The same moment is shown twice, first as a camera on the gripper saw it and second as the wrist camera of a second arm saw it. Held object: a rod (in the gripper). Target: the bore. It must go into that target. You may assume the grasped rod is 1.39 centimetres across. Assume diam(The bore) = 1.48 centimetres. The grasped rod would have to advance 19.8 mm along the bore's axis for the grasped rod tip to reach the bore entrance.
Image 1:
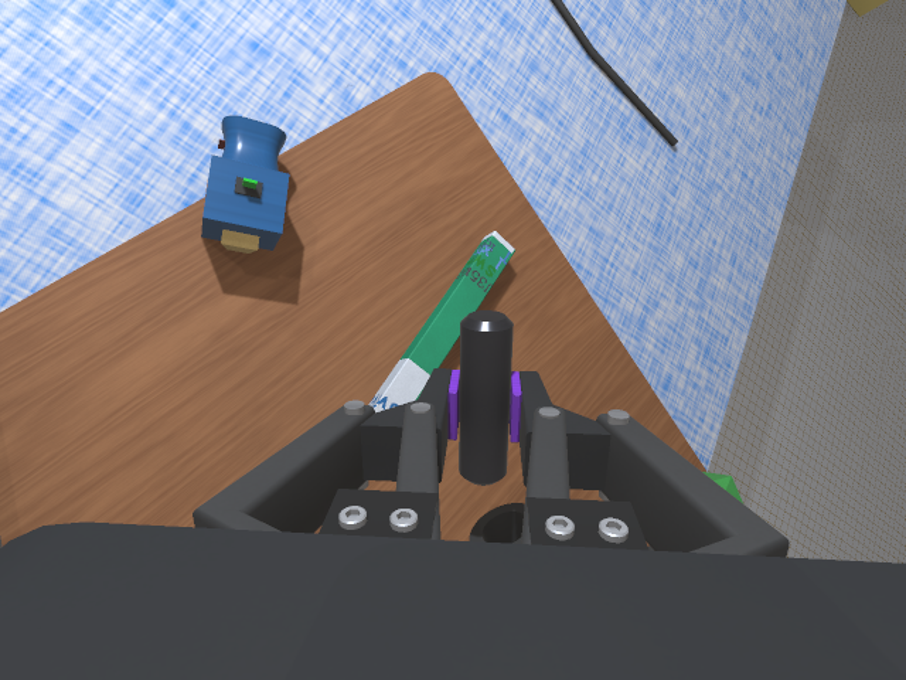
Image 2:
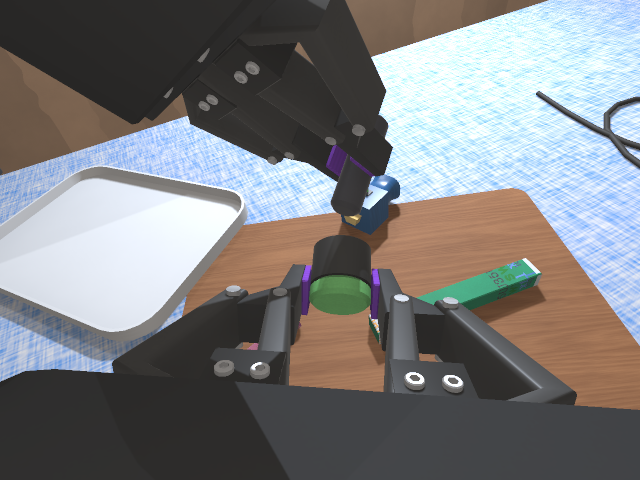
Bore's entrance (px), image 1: [505, 528]
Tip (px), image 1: [482, 475]
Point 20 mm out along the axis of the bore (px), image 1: [482, 474]
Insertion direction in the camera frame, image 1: [0.36, 0.88, 0.30]
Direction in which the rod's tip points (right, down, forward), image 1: [-0.01, 0.94, 0.34]
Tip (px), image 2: [343, 211]
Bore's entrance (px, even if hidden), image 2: [342, 250]
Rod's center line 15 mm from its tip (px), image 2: [354, 181]
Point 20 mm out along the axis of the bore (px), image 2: [344, 211]
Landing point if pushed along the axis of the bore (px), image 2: [342, 250]
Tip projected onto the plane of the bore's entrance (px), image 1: [504, 528]
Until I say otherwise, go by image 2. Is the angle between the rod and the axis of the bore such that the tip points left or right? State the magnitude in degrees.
15° left
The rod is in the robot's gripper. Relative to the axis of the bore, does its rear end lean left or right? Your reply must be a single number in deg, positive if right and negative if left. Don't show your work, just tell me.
15
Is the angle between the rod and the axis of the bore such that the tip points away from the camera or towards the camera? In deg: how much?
15° away
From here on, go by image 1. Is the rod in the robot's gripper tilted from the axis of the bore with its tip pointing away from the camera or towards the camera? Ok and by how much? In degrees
5° away
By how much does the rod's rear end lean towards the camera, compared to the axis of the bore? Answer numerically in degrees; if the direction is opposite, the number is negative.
5
